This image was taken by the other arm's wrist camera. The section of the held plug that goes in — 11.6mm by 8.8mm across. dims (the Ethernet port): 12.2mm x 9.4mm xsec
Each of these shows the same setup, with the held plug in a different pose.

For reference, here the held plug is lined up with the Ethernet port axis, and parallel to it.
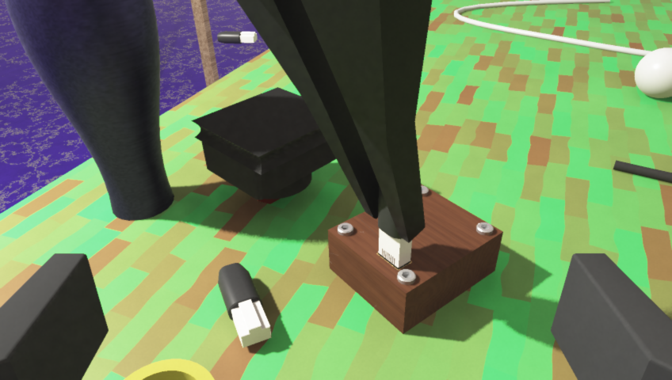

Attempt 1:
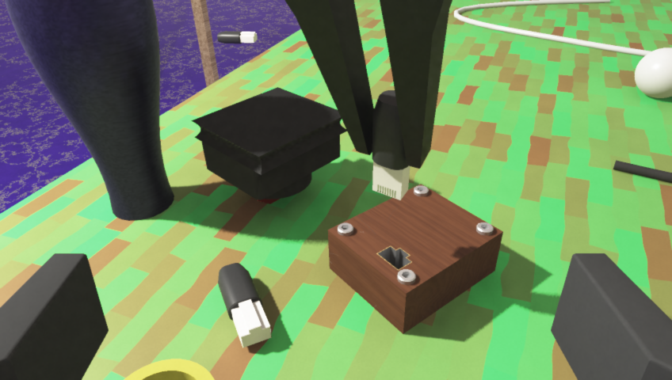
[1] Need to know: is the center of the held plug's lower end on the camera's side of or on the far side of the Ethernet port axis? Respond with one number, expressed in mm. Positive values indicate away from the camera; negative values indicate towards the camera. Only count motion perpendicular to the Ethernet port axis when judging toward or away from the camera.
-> 4.3
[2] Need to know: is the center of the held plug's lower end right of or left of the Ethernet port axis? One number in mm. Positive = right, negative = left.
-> -2.8
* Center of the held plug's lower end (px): [390, 190]

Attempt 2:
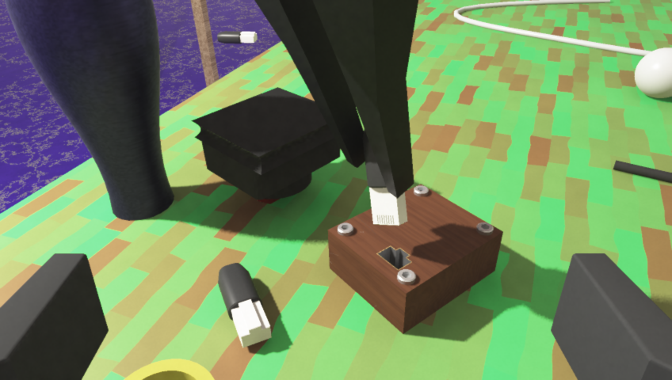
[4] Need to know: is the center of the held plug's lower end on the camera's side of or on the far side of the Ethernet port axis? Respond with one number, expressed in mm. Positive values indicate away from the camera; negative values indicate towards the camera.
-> 2.7
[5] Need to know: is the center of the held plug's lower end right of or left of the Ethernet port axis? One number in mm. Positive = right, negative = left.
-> -2.2
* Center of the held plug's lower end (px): [390, 223]

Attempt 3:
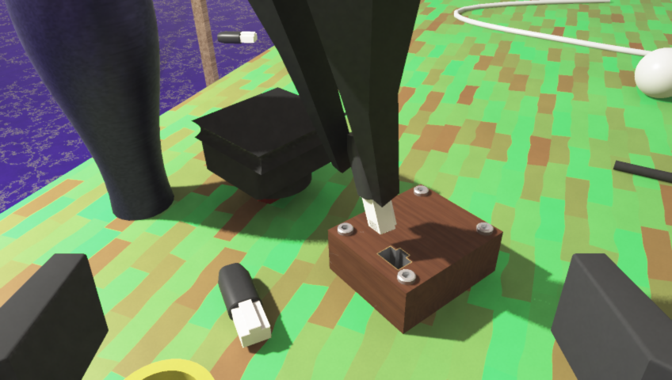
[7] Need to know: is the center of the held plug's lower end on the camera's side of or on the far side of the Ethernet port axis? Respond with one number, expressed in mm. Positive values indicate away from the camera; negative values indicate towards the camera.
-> 5.1
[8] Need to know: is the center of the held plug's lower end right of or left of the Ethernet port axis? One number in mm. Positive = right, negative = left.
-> -5.4
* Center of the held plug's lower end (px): [381, 227]

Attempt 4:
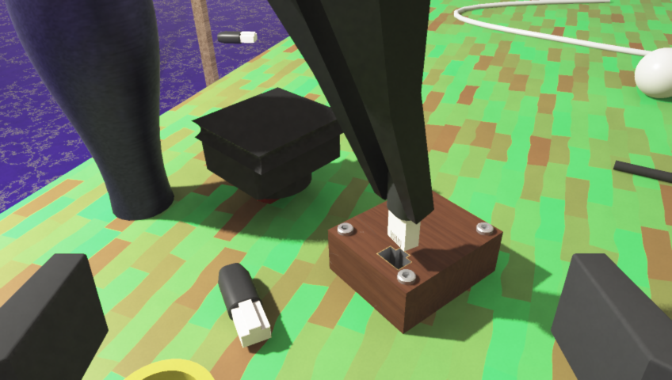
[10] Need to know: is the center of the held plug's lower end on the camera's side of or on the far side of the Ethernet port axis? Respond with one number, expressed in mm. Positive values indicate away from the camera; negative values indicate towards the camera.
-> 0.6
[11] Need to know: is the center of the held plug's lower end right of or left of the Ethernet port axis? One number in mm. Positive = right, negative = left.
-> 3.0
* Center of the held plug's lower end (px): [402, 240]

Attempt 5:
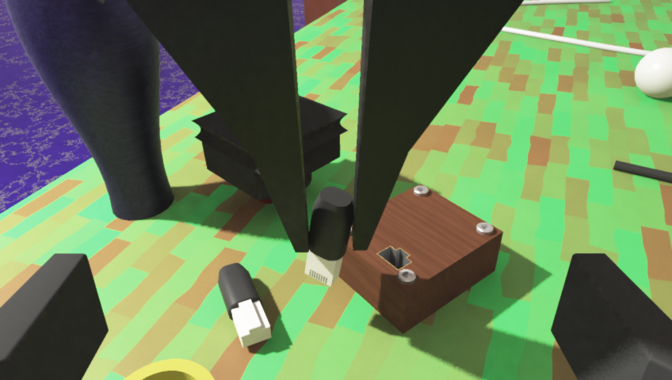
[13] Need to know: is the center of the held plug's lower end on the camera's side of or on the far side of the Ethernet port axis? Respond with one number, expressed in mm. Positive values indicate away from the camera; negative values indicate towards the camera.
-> -11.5
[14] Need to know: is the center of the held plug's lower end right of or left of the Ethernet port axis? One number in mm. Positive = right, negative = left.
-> -28.6
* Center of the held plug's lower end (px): [321, 274]
